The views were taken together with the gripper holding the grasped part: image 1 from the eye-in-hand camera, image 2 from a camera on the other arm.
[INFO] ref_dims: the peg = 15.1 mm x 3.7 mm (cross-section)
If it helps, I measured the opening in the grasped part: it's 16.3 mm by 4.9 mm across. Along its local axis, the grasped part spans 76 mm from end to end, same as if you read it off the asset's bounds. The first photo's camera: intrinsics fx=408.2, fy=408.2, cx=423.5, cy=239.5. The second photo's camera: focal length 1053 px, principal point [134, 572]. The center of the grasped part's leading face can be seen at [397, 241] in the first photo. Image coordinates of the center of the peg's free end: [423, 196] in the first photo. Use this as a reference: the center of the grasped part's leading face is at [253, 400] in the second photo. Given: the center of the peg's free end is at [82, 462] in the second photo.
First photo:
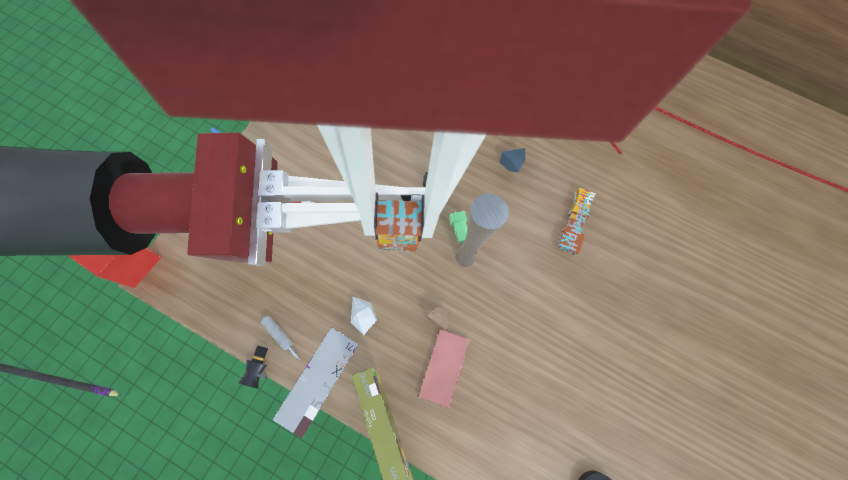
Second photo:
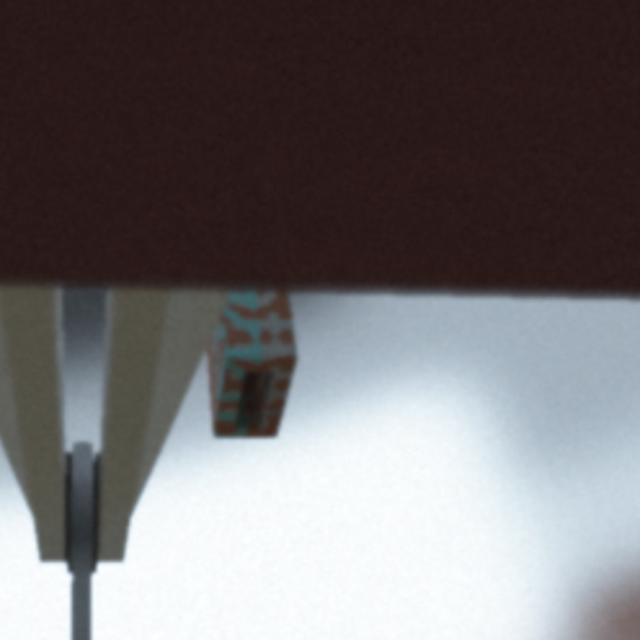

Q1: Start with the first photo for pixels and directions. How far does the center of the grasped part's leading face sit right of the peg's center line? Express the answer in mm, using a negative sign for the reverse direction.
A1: -16.2
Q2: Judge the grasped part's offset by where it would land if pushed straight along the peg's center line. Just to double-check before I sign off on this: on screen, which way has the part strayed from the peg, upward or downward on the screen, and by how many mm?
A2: Downward, 29.4 mm
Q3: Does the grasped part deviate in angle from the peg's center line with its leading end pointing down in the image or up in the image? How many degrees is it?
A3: 0°
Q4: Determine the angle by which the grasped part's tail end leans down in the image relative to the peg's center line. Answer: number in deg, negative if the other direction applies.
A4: 0
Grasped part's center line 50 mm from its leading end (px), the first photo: [398, 227]
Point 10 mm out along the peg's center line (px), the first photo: [424, 193]
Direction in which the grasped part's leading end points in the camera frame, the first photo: [-0.07, 0.14, 0.99]
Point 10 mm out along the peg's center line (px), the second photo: [83, 417]
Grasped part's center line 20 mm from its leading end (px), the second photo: [244, 311]
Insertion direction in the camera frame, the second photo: [0.02, 0.89, -0.46]
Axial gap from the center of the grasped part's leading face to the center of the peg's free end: 2.8 mm
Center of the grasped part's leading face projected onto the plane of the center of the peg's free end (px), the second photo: [254, 413]
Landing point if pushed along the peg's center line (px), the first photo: [397, 241]
